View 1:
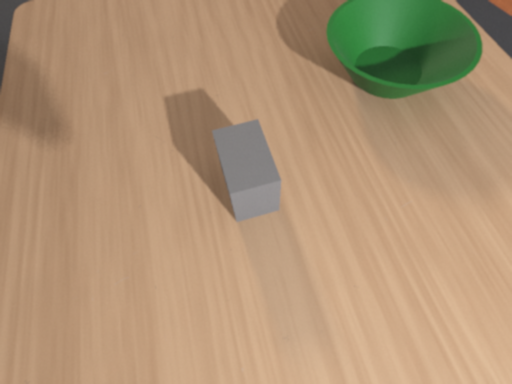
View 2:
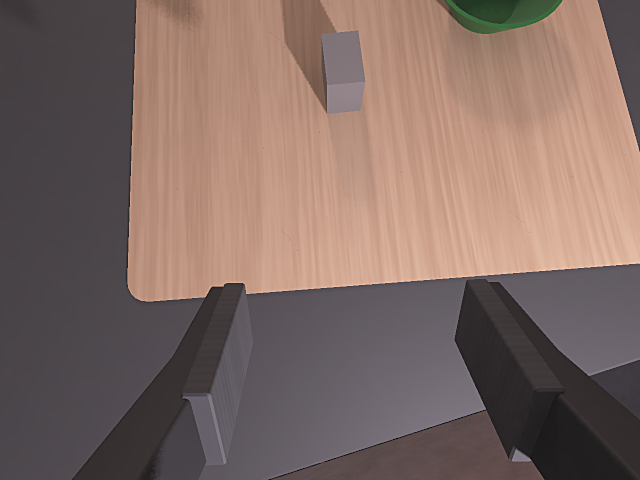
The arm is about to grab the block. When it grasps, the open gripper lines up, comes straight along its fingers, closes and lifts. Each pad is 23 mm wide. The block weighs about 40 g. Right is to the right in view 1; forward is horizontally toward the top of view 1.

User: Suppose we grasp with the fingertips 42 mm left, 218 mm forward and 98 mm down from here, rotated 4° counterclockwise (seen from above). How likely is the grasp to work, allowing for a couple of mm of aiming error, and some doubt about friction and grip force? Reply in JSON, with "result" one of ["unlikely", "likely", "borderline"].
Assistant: {"result": "unlikely"}
